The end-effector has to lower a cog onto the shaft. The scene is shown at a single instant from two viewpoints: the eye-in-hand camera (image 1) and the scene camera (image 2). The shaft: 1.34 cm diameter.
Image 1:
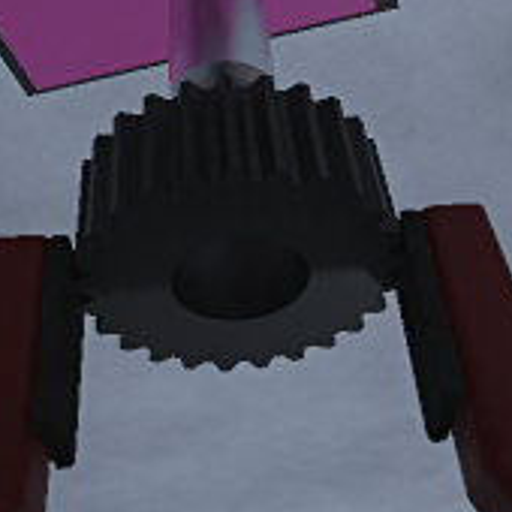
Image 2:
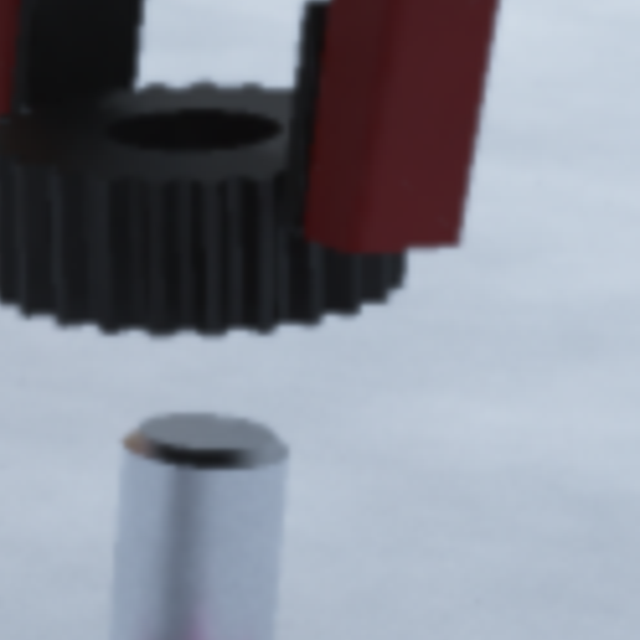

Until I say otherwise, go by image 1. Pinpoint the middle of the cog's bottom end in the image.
(230, 183)
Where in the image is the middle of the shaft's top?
(224, 105)
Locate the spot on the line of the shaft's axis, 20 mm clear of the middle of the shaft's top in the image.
(235, 254)
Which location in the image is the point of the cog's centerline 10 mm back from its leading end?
(238, 262)
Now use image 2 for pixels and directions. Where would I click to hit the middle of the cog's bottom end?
(197, 278)
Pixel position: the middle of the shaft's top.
(207, 431)
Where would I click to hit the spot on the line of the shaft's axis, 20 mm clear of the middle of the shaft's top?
(224, 185)
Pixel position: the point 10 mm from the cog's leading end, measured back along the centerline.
(194, 154)
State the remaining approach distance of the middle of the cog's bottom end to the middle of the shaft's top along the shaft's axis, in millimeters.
13 mm
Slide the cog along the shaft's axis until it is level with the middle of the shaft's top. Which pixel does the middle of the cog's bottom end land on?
(186, 433)
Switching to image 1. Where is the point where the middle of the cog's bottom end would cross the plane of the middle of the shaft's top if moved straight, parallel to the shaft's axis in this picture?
(223, 94)
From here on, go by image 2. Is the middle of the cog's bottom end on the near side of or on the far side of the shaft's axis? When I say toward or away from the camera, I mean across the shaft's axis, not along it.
Near side
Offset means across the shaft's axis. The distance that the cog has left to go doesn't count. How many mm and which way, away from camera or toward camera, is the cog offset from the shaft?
1 mm toward the camera.
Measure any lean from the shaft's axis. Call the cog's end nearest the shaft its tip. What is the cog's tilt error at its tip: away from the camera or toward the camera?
The tip is off by 3° away from the camera.
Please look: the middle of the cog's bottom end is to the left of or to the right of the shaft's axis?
Left
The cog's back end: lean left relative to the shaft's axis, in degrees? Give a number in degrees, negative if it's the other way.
+5
